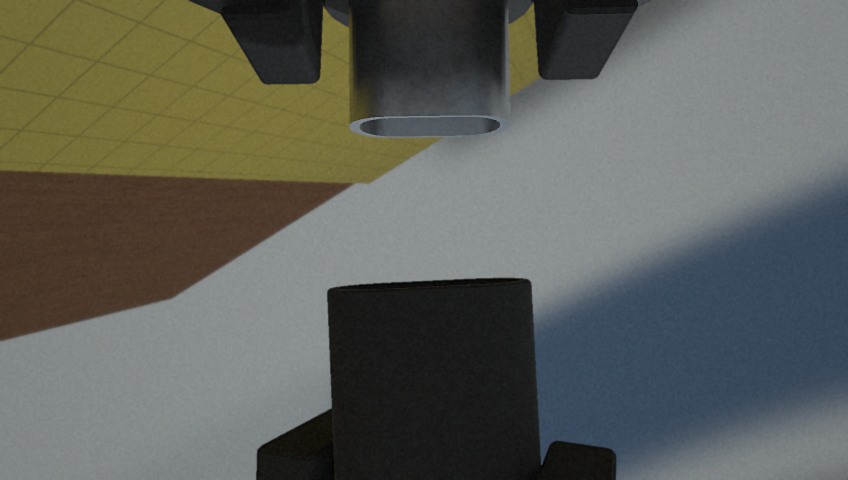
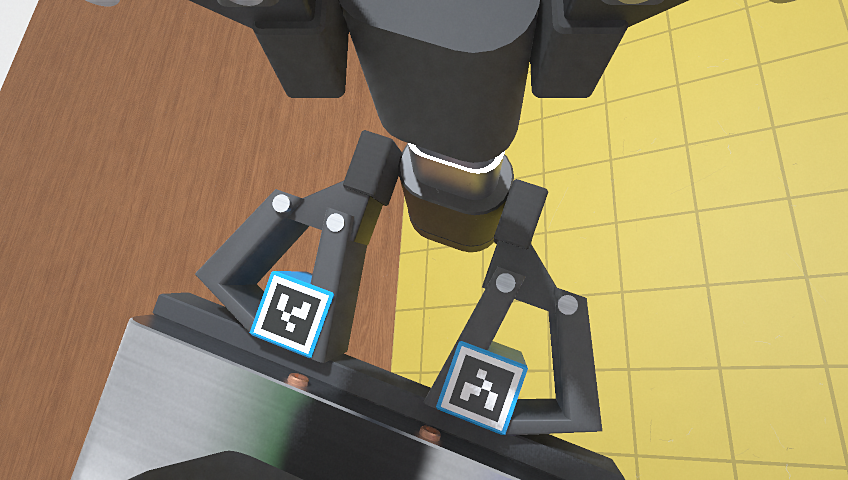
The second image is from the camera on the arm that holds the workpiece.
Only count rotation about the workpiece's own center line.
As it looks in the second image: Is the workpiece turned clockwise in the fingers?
yes

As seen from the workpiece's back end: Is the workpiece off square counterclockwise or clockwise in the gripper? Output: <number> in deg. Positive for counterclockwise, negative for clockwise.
-22

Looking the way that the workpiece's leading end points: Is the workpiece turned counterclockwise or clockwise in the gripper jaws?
clockwise
